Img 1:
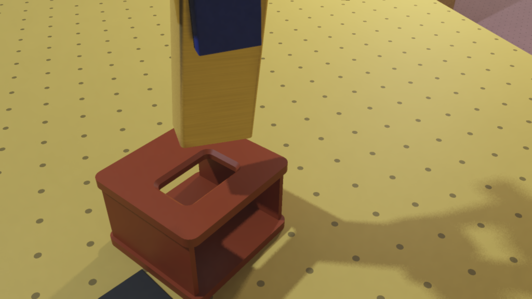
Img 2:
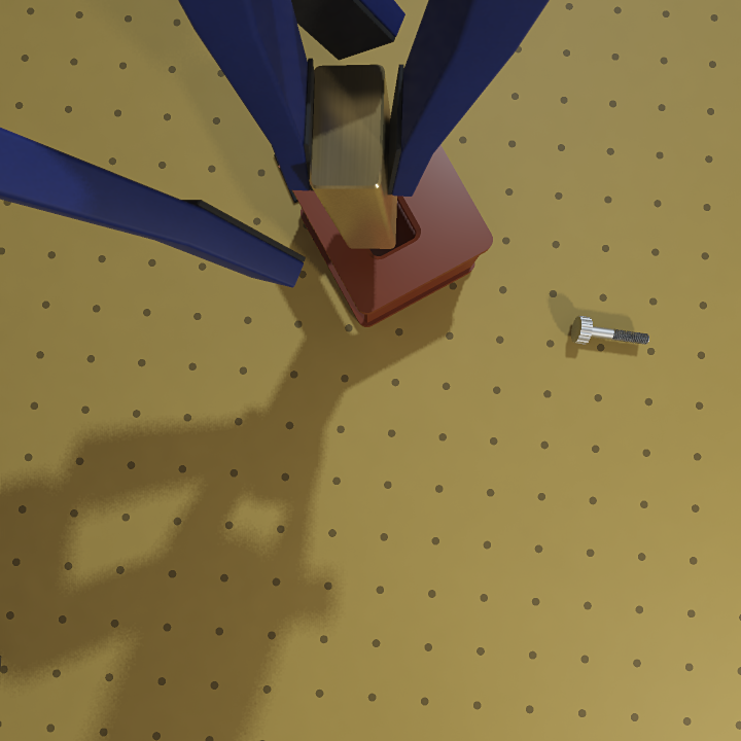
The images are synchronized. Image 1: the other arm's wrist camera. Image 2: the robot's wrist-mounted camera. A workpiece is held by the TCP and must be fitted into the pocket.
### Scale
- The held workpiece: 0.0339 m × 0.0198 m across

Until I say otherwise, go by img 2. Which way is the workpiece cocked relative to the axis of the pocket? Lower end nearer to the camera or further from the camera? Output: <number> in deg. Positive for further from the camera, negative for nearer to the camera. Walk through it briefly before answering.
Lower end at (372, 207)
50 mm back along its center line: (357, 159)
If it were straight, that would be at (374, 150)
The difference has a component of 9.6 px nearer to the camera
At about 3.09 px/mm, that's 9.6 / 3.09 = 3.1 mm
Its rear end leans asin(3.1 / 50) = 4° that way, so its lower end points further from the camera
=> 4
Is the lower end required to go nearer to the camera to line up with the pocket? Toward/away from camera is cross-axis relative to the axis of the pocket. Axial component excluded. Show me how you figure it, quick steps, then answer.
Img 2: lower end at (372, 207), pocket at (377, 211)
Img 1: lower end at (212, 130), pocket at (198, 175)
Let g be the gap along the axis, d the offset away from img 2's camera, and s the offset to the right in img 2
s ≈ -2.4 mm
In img 2 it looks 1.4 mm out along the axis: 0.34 g + 0.94 d + 0.01 s = 1.4
In img 1 it looks 20.1 mm out along the axis: 0.77 g - 0.12 d + 0.63 s = 20.1
Solving: g = 26.8 mm, d = -8.2 mm
=> No
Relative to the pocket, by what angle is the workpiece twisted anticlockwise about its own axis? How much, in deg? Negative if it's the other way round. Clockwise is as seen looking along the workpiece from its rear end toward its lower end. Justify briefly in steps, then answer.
Across its lower end, its midline runs from (350, 207) to (395, 207)
Matched to the pocket, that would run from (352, 218) to (392, 195)
So it's rolled about 31° clockwise
=> -31
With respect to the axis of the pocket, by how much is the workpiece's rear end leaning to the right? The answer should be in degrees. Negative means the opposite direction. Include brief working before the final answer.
Lower end at (372, 207)
50 mm back along its center line: (357, 159)
If it were straight, that would be at (374, 150)
The difference has a component of 16.3 px to the left
At about 3.17 px/mm, that's 16.3 / 3.17 = 5.1 mm
Its rear end leans asin(5.1 / 50) = 6° that way, so its lower end points to the right
=> -6
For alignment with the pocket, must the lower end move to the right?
Yes
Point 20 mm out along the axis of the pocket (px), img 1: (195, 142)
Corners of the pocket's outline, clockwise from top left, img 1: (154, 184), (207, 149), (239, 166), (187, 204)
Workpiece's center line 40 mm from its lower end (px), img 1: (215, 55)
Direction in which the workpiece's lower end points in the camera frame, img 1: [-0.11, 0.75, 0.65]
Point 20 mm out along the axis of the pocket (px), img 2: (378, 194)
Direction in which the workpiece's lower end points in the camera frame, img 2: [0.10, 0.01, 1.00]
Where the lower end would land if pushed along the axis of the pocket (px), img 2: (371, 228)
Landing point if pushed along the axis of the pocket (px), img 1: (215, 174)
